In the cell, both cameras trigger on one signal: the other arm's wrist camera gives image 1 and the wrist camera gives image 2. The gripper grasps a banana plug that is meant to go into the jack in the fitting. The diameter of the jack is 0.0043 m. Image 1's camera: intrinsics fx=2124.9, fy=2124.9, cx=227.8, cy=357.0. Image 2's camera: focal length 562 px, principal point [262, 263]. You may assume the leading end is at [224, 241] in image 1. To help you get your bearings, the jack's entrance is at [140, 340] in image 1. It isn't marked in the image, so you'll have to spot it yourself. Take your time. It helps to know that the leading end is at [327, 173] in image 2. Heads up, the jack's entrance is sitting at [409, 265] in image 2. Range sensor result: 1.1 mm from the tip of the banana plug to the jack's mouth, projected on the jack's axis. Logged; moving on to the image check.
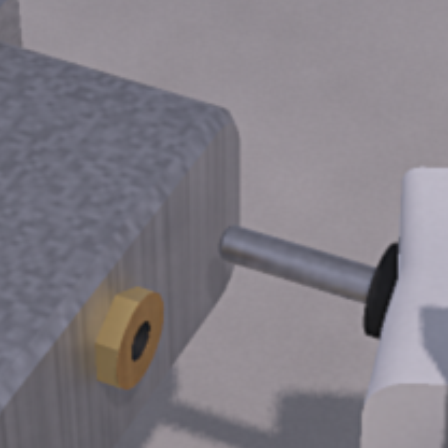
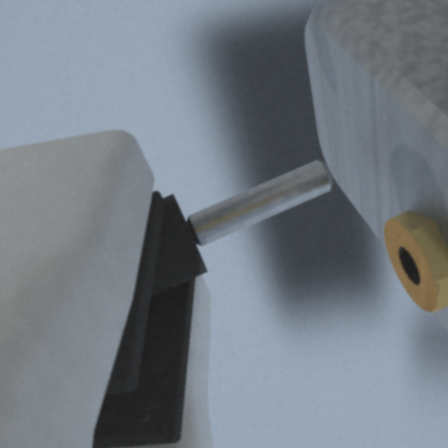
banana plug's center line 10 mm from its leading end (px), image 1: [311, 267]
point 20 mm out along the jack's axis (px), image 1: [322, 402]
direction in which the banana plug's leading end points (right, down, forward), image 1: [-0.90, -0.29, 0.32]
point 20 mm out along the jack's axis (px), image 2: [228, 346]
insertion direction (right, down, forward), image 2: [0.91, -0.40, 0.09]
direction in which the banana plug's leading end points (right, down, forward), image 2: [0.91, -0.40, 0.08]
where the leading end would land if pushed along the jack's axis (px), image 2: [335, 170]
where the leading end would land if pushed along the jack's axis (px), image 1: [215, 238]
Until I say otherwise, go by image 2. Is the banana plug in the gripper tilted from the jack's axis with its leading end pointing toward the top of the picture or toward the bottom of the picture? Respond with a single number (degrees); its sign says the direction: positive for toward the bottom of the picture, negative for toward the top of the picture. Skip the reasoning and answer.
0
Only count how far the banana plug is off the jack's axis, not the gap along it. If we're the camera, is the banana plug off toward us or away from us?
away from us
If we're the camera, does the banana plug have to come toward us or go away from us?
toward us
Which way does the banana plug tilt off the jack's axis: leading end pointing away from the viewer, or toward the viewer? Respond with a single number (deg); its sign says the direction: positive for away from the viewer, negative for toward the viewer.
-1
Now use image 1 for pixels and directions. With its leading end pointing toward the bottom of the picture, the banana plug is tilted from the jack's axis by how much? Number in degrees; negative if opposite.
1
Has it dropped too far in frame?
No
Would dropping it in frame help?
Yes
